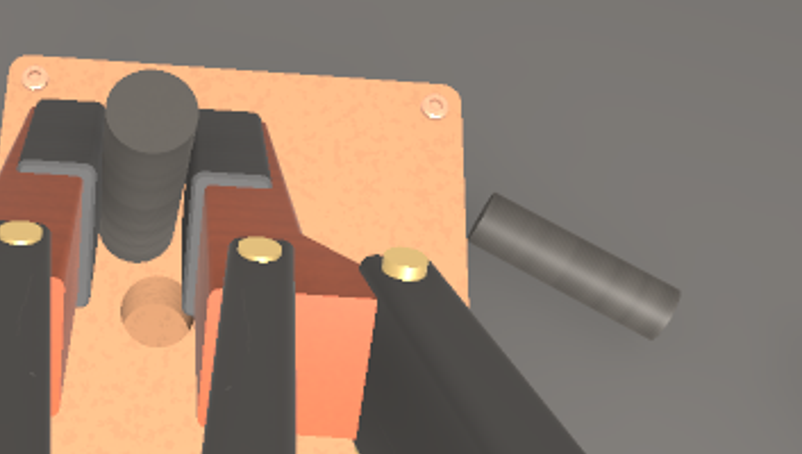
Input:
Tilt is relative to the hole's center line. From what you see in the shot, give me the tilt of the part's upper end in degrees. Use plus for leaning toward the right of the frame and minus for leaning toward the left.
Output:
2°
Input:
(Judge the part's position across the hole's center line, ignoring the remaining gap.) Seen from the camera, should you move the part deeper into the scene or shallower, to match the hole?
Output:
Shallower
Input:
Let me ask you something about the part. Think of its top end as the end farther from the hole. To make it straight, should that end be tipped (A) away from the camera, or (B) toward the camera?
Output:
B
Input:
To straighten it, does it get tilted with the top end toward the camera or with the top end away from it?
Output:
Top toward
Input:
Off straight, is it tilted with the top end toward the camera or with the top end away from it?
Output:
Top away
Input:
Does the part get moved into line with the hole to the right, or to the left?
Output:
right
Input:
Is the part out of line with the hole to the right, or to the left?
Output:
left
